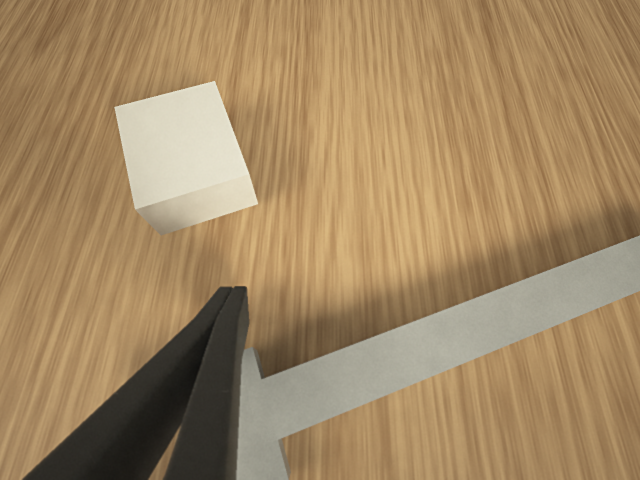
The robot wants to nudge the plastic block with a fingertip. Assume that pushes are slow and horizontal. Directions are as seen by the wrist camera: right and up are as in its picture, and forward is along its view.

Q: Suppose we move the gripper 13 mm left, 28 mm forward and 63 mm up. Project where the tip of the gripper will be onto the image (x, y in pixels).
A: (221, 170)

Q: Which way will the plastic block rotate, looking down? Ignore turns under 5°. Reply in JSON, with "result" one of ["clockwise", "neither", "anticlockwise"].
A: {"result": "anticlockwise"}
